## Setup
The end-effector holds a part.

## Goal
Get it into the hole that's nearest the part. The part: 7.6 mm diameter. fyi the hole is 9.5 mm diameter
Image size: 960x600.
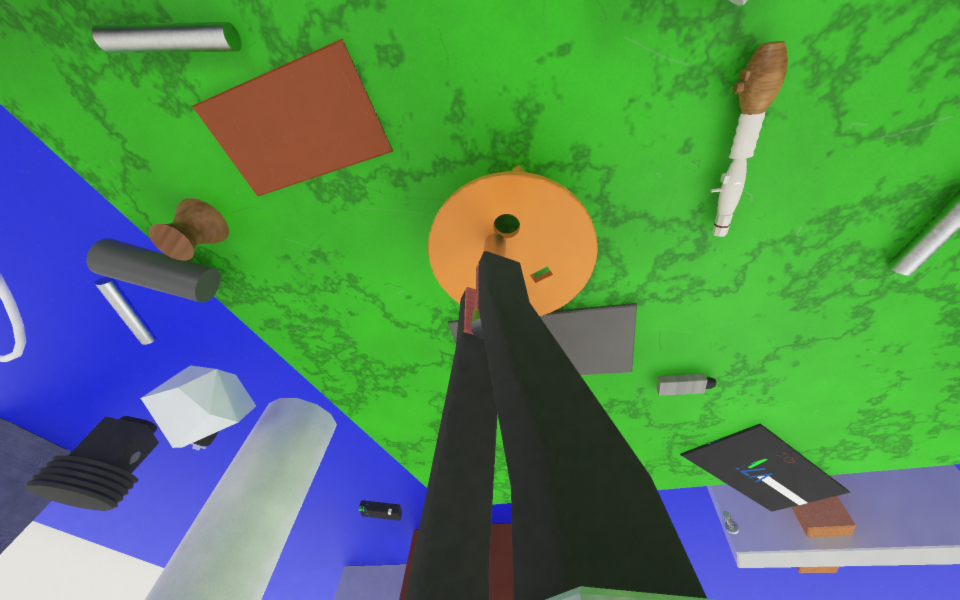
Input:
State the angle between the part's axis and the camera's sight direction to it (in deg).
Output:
30°
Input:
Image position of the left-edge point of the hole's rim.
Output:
(493, 225)
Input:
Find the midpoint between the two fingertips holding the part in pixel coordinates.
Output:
(489, 282)
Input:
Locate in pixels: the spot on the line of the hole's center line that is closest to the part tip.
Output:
(506, 229)
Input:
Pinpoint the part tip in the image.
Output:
(495, 243)
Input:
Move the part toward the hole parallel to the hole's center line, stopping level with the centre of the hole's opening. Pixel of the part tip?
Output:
(495, 240)
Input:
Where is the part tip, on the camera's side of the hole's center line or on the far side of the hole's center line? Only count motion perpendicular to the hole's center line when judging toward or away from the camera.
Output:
Far side
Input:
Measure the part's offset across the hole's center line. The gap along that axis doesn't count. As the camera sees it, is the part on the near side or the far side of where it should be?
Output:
the far side
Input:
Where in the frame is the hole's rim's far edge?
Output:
(505, 238)
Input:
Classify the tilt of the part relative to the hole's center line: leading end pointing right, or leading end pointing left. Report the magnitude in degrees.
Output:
0°
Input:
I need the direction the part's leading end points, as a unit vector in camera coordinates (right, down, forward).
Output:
[0.09, -0.63, 0.77]
